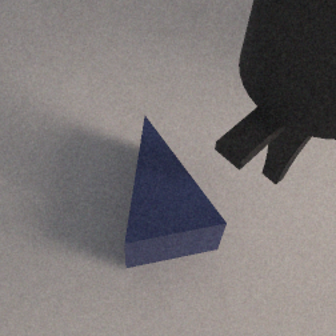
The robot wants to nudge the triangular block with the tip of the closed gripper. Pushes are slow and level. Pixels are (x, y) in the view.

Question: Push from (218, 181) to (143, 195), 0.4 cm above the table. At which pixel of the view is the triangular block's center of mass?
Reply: (163, 204)

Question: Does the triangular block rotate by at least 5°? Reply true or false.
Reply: true
